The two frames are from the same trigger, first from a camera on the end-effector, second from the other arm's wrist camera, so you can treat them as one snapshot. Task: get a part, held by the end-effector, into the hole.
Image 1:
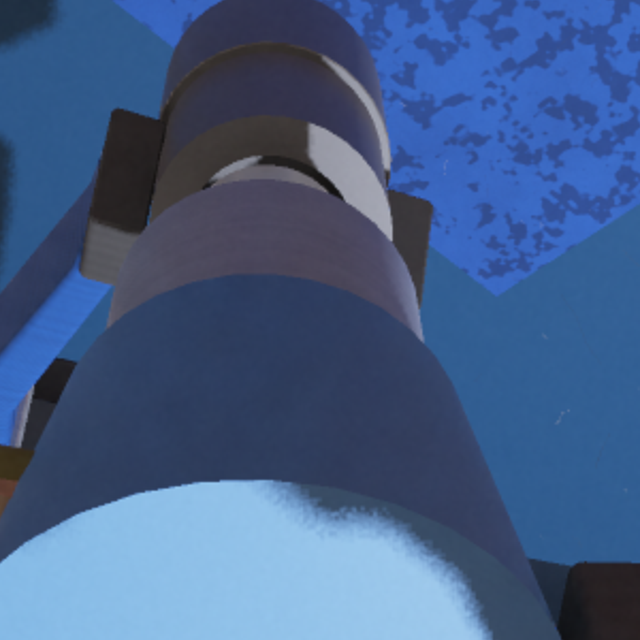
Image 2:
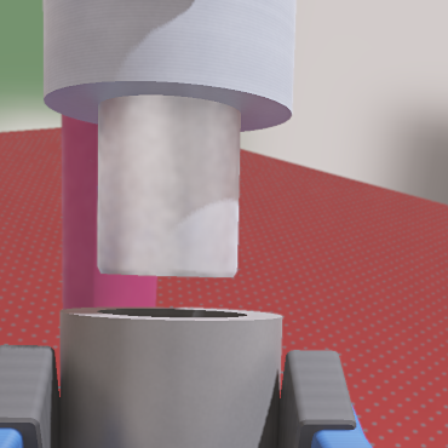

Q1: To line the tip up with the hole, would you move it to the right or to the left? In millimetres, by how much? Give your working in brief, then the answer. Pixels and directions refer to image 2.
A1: Tip at (167, 275), hole at (173, 312)
Gap along the axis ≈ 6.3 mm
Pushed straight in, it lands at (167, 312)
Its miss has a component of 5.8 px to the left
Scale that way ≈ 5.85 px/mm
Offset = 5.8 / 5.85 = 1.0 mm
Final answer: 1.0 mm right
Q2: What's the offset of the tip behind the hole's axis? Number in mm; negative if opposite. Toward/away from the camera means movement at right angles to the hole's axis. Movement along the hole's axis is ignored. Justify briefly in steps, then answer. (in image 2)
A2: Image 2: tip at (167, 275), hole at (173, 312)
Image 1: tip at (269, 239), hole at (271, 236)
Let g be the gap along the axis, d the offset away from image 2's camera, and s the offset to the right in image 2
s ≈ -1.0 mm
In image 2 it looks 6.4 mm out along the axis: 1.0 g + 0.06 d = 6.4
In image 1 it looks 0.5 mm out along the axis: 0.41 g - 0.88 d + 0.22 s = 0.5
Solving: g = 6.3 mm, d = 2.1 mm
Final answer: 2.1
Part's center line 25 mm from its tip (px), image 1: (267, 319)
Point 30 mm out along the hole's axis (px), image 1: (270, 330)
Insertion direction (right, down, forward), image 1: [-0.07, -0.65, 0.76]
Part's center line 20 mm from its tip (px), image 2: (169, 156)
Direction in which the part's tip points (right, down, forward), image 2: [-0.03, 0.99, 0.12]
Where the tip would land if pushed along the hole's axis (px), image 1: (269, 222)
